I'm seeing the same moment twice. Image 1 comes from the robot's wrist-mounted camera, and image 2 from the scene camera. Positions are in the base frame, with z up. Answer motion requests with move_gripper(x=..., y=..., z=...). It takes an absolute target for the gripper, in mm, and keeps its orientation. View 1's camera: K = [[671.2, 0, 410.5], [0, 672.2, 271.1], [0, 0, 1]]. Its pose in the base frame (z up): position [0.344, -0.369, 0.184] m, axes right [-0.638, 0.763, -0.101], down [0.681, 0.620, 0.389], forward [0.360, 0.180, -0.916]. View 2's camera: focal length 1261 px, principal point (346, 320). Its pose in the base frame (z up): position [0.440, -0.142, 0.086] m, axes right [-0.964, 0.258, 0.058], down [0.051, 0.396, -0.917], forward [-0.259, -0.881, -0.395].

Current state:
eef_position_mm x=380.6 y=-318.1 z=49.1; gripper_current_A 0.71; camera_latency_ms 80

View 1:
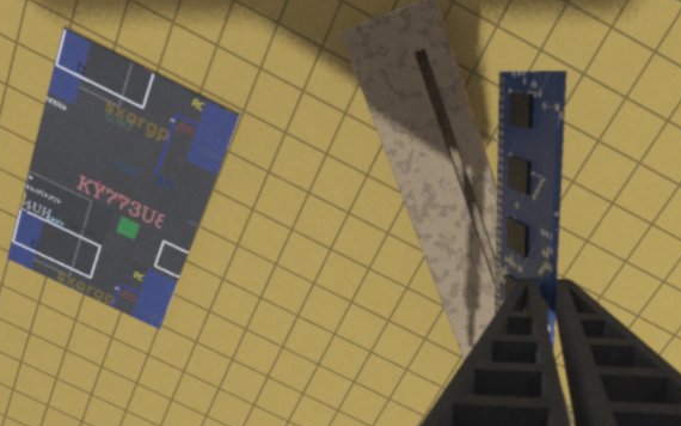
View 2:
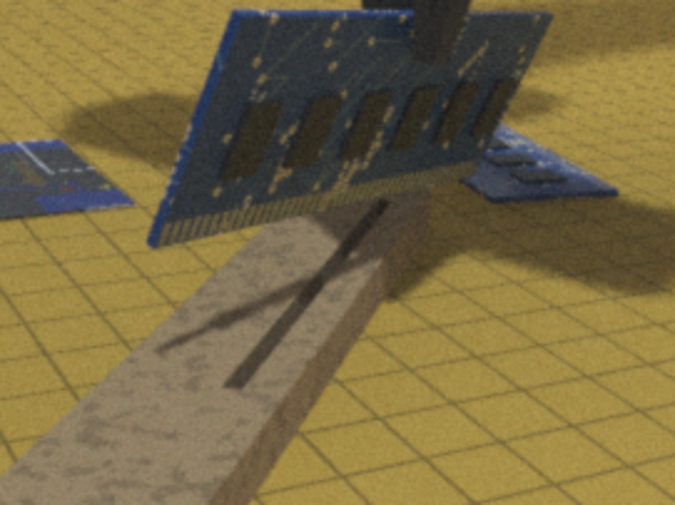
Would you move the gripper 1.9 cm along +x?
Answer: move_gripper(x=399.6, y=-318.1, z=49.1)
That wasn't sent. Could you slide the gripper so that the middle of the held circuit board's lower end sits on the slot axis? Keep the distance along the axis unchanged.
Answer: move_gripper(x=380.3, y=-326.3, z=49.1)
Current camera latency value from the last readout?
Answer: 80 ms
